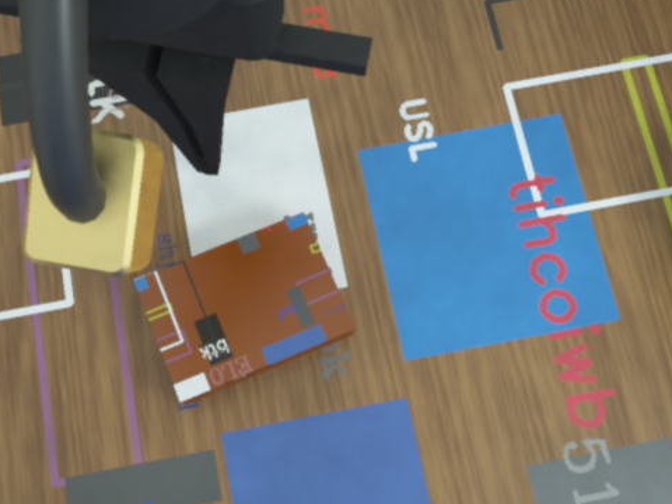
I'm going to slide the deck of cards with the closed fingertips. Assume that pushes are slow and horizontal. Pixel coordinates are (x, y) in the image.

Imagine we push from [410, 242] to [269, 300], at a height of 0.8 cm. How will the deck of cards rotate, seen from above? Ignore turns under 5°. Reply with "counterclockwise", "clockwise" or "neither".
neither
